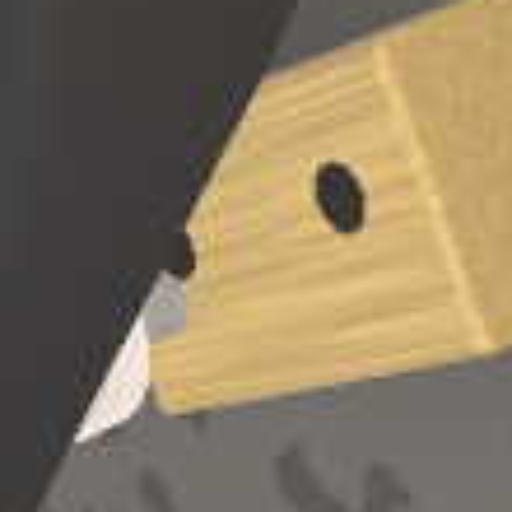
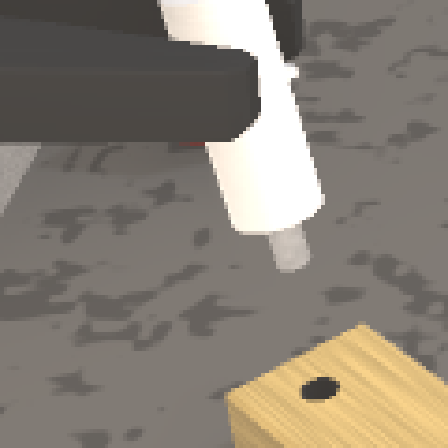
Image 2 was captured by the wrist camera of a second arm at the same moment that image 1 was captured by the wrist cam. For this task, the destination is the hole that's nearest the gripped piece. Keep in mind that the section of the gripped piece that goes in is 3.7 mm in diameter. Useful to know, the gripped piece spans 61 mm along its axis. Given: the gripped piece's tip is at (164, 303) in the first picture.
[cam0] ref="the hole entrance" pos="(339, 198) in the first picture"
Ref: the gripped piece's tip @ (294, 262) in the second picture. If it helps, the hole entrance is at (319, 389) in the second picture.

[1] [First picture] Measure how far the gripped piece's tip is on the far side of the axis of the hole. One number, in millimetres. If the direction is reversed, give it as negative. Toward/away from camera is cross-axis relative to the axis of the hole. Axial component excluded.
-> -2.5

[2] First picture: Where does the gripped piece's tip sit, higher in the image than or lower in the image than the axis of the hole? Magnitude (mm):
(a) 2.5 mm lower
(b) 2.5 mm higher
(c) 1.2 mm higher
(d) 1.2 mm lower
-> d

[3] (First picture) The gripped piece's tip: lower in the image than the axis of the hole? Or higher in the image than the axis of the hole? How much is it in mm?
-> 1.2 mm lower
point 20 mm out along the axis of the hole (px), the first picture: (62, 326)
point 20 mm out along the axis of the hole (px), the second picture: (293, 237)
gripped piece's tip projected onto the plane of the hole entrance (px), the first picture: (373, 205)
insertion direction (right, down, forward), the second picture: [0.04, 0.88, 0.47]

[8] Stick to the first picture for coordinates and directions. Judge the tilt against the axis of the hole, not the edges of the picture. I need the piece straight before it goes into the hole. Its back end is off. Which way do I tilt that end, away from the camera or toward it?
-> Away from the camera.

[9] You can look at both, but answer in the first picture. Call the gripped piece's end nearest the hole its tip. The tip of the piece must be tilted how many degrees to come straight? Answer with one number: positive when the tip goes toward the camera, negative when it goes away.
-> +10°
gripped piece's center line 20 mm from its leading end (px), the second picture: (242, 95)
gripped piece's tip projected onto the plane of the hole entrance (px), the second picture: (313, 375)

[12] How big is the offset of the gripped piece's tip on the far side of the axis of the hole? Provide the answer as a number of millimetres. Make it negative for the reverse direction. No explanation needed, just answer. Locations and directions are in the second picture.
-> 2.8

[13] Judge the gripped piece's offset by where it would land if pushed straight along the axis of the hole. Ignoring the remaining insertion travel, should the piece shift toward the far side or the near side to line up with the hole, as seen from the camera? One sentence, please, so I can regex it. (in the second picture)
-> It should shift toward the near side.

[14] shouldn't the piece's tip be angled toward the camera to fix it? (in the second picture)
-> no

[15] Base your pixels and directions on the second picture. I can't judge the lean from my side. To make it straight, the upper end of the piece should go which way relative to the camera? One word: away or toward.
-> toward
